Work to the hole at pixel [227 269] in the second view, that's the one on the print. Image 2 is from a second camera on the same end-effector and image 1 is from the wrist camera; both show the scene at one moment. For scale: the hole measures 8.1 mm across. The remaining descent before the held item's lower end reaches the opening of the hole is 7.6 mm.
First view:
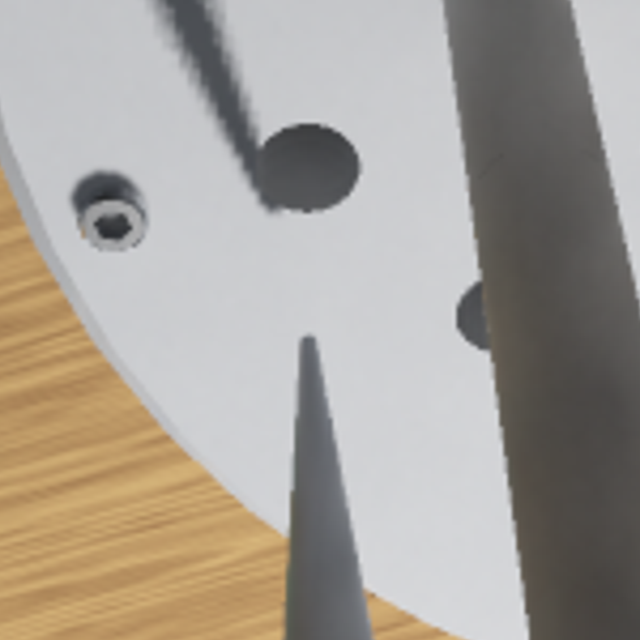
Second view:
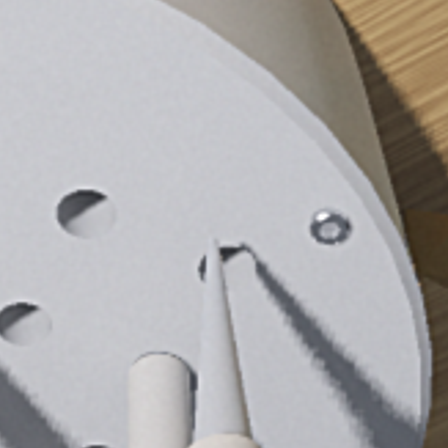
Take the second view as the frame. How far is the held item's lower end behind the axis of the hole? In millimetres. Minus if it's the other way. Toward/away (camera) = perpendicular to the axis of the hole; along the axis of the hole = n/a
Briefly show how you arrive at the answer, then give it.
The second view: tip at (212,241), hole at (227,269)
The first view: tip at (308,342), hole at (307,168)
Let g be the gap along the axis, d the offset away from the second view's camera, and s the offset to the right in the second view
s ≈ -1.6 mm
In the second view it looks -3.7 mm out along the axis: 0.62 g + 0.78 d + 0.01 s = -3.7
In the first view it looks 13.3 mm out along the axis: 0.54 g - 0.83 d - 0.15 s = 13.3
Solving: g = 7.6 mm, d = -10.8 mm
So: -10.8
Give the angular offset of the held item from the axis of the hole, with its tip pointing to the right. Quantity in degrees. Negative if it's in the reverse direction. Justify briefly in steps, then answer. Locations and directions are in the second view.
Tip at (212,241)
30 mm back along its center line: (221,404)
If it were straight, that would be at (226,403)
The difference has a component of 5.4 px to the left
At about 8.97 px/mm, that's 5.4 / 8.97 = 0.6 mm
Its back end leans asin(0.6 / 30) = 1° that way, so its tip points to the right
So: 1
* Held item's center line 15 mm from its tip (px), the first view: (316,468)
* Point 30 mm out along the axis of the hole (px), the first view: (316,415)
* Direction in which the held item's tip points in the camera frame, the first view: [-0.07, -0.63, 0.77]
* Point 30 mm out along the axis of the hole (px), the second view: (242,421)
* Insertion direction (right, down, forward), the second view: [-0.09, -0.63, 0.77]
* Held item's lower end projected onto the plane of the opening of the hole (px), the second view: (209,207)
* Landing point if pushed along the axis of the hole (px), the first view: (306,284)
